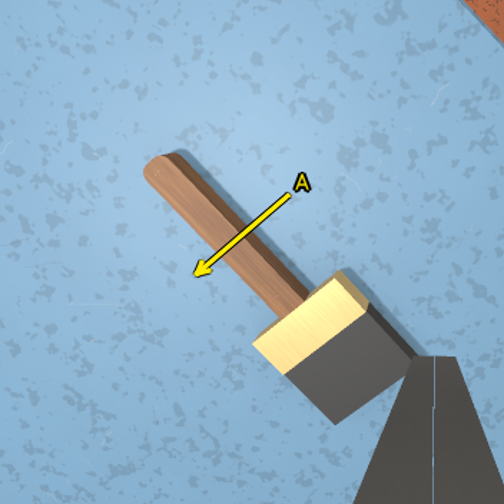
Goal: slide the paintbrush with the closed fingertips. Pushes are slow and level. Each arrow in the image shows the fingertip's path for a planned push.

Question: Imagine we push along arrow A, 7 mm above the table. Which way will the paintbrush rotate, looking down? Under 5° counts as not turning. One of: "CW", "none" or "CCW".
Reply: CCW
